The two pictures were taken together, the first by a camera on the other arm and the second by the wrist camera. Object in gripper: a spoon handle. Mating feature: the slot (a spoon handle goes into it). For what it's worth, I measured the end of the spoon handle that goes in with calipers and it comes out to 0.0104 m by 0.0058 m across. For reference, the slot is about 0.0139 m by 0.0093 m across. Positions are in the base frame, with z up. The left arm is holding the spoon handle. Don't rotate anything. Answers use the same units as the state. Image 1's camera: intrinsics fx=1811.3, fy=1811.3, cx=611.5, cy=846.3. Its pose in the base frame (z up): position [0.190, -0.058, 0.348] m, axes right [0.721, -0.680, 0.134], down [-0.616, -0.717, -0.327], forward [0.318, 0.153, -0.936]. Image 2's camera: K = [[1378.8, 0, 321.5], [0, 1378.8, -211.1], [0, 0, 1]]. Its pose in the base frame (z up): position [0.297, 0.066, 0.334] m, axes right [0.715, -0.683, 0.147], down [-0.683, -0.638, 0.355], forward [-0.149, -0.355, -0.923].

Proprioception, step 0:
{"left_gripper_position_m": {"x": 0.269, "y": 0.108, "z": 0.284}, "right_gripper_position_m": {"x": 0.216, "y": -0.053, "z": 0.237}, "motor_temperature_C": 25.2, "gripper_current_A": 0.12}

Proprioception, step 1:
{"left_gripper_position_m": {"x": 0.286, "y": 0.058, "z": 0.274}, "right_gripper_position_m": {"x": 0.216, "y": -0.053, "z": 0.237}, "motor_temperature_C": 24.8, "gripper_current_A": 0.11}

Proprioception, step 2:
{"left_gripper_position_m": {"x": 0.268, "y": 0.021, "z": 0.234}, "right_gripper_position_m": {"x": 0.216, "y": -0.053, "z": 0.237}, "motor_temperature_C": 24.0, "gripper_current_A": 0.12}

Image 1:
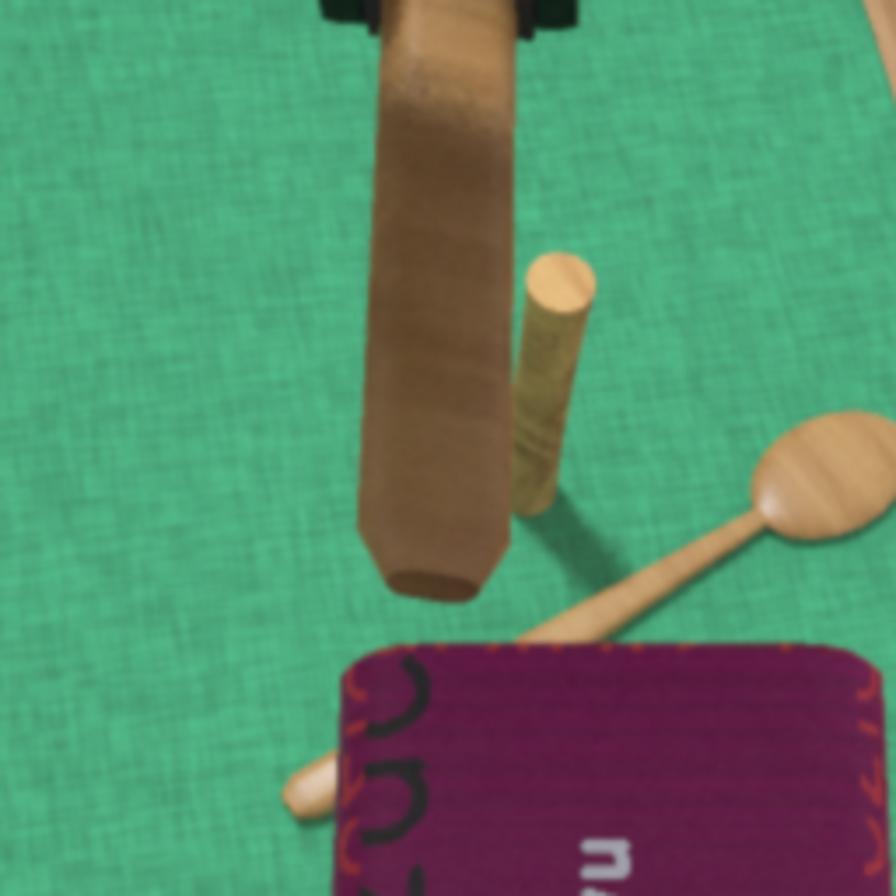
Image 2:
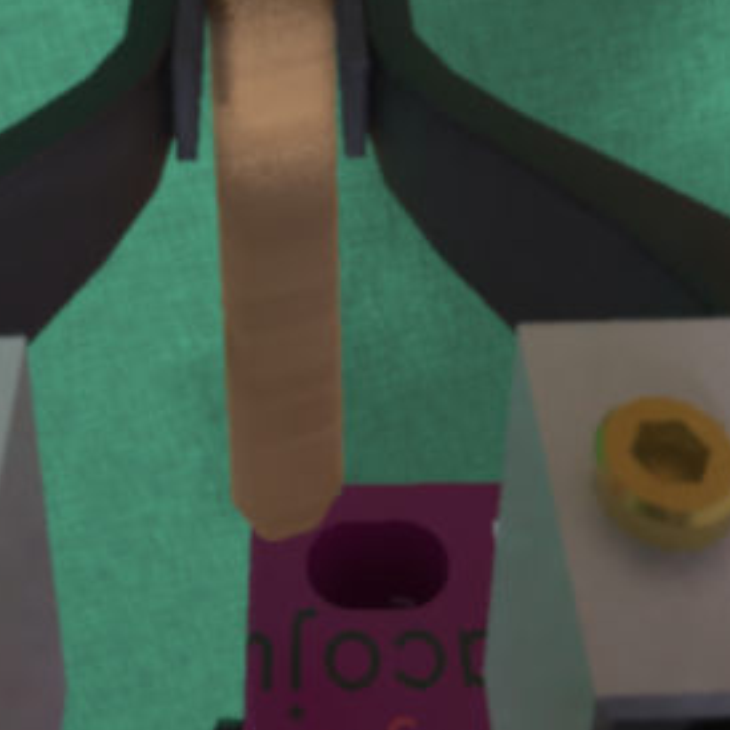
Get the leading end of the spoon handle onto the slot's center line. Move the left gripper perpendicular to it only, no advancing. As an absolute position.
{"x": 0.274, "y": 0.015, "z": 0.232}

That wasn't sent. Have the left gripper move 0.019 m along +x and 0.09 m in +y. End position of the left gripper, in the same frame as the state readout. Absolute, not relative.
{"x": 0.287, "y": 0.111, "z": 0.234}

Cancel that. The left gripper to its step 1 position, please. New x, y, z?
{"x": 0.286, "y": 0.058, "z": 0.274}
